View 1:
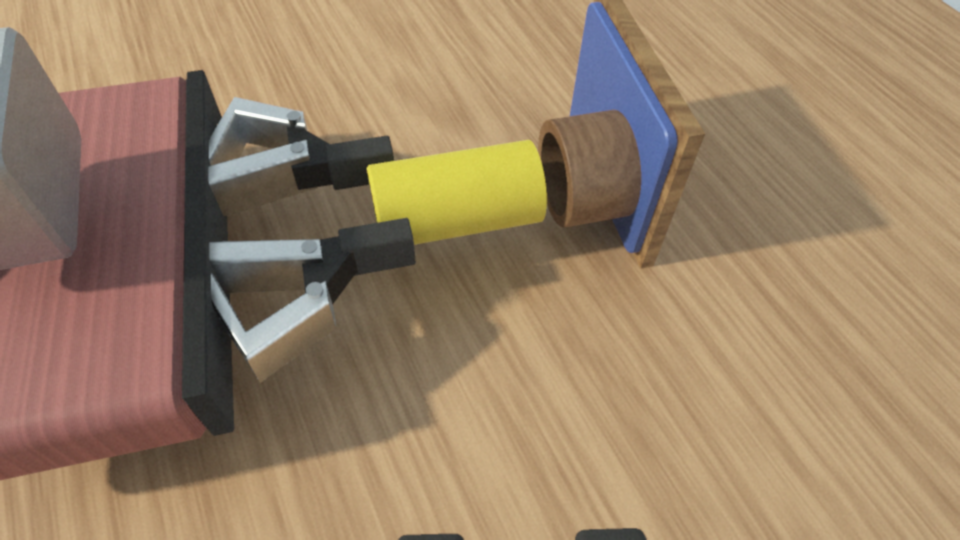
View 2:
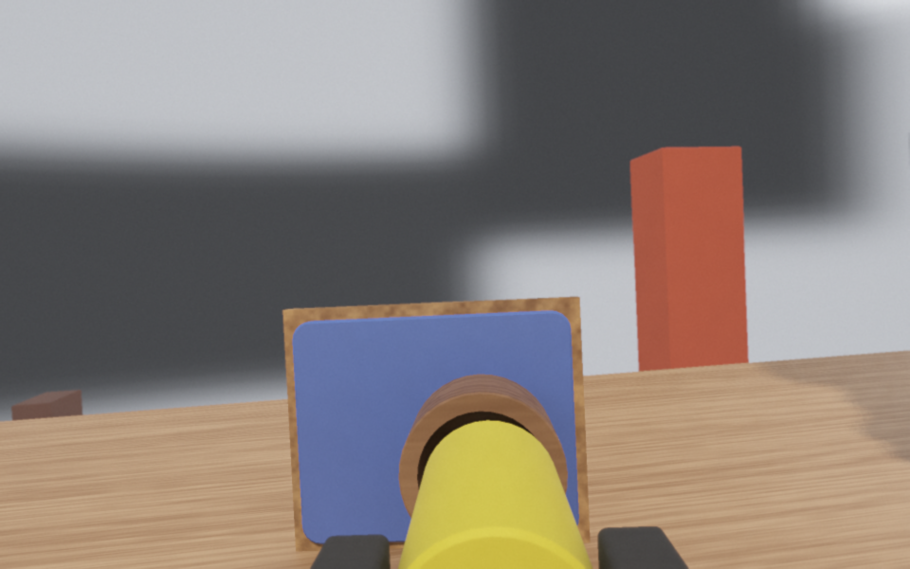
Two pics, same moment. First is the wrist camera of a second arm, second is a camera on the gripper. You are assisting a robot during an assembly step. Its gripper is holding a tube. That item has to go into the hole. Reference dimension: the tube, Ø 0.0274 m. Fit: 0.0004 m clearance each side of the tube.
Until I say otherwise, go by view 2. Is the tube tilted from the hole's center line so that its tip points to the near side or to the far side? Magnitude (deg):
0°

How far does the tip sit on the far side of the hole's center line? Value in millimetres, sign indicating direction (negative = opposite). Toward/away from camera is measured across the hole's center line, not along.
0
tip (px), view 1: [533, 181]
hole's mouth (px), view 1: [553, 174]
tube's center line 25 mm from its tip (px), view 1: [460, 193]
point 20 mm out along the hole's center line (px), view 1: [495, 184]
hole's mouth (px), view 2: [482, 476]
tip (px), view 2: [490, 488]
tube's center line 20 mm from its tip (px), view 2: [492, 529]
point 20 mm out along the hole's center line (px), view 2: [483, 512]
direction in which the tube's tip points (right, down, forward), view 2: [0.04, -0.03, 1.00]
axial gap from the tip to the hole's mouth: 7 mm
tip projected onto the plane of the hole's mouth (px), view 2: [489, 476]
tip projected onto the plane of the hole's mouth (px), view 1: [555, 177]
